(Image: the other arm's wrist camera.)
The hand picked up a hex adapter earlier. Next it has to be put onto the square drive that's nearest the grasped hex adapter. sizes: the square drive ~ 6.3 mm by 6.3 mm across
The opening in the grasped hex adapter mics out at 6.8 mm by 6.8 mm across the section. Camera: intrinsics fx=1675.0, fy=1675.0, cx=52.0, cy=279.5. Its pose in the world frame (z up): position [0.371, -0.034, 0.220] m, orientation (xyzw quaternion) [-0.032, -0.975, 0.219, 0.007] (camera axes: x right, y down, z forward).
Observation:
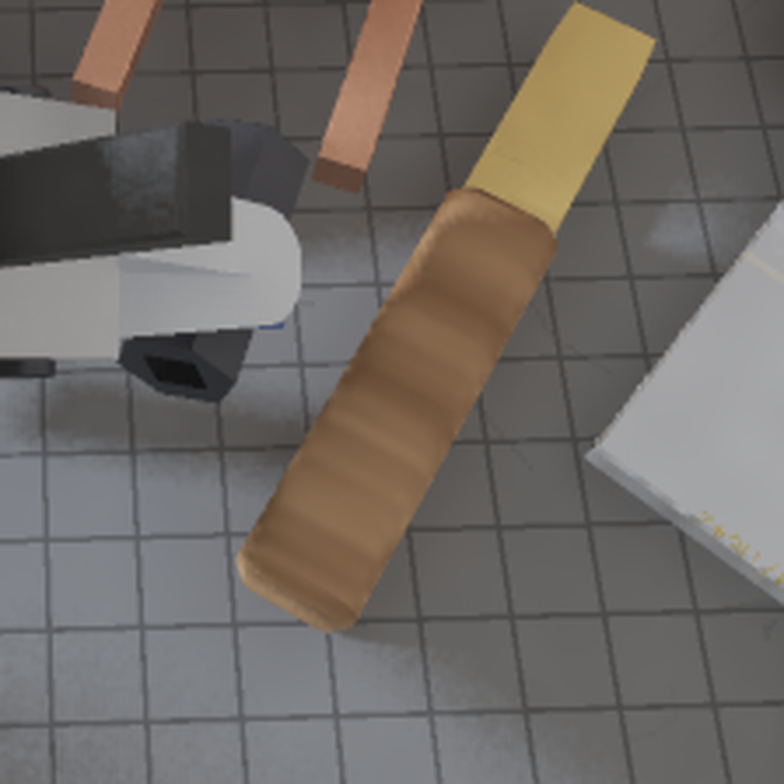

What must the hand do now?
Twist the hex adapter 20° clockwise, as seen from its back end. Shift the hex adapter 11.3 mm right and 0.7 mm to the near side. Then guide it straight on.

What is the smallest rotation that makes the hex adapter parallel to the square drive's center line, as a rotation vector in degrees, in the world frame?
[-1, 1, -1]

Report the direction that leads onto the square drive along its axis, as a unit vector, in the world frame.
[-0.40, -0.91, 0.00]

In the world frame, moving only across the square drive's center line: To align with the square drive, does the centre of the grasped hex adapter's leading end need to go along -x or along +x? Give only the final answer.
-x
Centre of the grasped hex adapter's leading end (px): x=252, y=151
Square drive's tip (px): x=338, y=175
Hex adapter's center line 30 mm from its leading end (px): x=181, y=353
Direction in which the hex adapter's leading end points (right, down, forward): [0.33, -0.84, 0.42]
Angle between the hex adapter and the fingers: 60°
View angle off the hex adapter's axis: 58°
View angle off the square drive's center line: 60°

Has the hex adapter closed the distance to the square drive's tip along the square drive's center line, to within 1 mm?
Yes
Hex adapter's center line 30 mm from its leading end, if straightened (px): x=178, y=355
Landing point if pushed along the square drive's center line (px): x=252, y=149
